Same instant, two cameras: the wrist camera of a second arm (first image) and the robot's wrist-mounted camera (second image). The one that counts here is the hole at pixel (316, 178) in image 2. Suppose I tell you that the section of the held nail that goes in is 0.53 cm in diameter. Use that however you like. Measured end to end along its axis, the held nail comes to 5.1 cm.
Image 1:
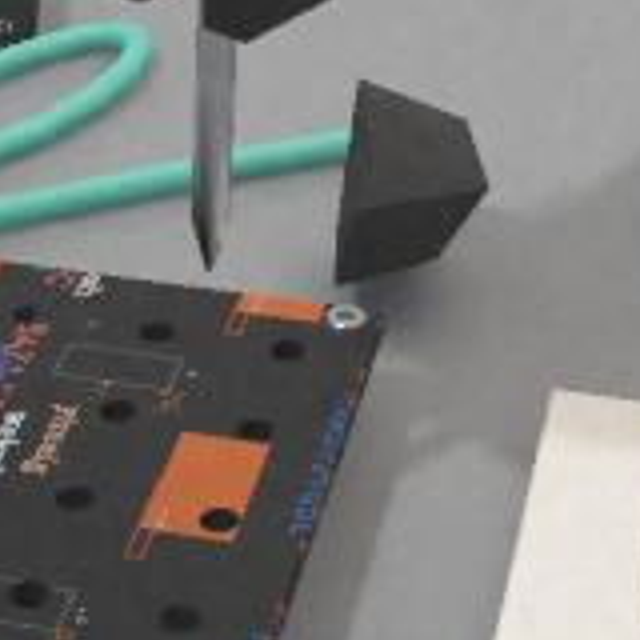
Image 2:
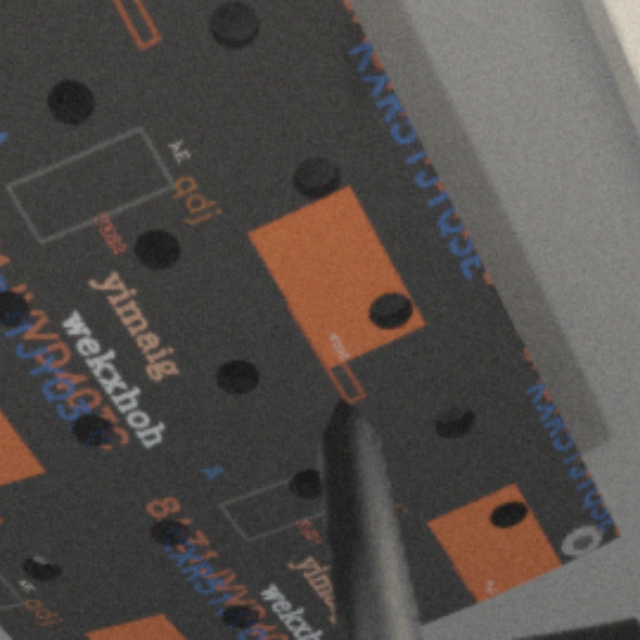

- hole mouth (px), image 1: (255, 430)
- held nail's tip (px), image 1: (209, 271)
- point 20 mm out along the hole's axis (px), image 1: (254, 320)
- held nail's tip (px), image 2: (342, 401)
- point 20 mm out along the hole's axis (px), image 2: (332, 251)
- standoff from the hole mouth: 33 mm
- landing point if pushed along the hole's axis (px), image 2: (315, 249)
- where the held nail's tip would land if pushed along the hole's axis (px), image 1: (212, 461)

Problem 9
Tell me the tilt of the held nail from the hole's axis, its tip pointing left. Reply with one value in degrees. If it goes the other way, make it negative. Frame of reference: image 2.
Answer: 0

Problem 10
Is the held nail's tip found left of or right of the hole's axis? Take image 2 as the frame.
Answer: left

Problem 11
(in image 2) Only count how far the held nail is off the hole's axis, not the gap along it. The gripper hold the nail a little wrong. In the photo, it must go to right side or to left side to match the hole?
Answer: Right side

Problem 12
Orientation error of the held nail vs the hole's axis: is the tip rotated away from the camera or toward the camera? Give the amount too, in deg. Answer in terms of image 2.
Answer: 5 deg away

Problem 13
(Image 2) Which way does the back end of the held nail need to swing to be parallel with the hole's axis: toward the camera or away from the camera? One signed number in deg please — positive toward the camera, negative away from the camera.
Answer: -5

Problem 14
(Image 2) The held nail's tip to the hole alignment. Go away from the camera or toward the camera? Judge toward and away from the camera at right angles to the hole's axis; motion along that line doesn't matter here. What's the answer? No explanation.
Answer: toward

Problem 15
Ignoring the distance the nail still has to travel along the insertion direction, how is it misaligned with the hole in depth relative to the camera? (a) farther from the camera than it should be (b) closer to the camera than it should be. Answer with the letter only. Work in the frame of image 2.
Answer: a

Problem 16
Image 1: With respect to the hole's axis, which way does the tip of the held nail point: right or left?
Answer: left

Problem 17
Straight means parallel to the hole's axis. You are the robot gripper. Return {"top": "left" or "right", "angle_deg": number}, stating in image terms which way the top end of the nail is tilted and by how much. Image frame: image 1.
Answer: {"top": "right", "angle_deg": 2}
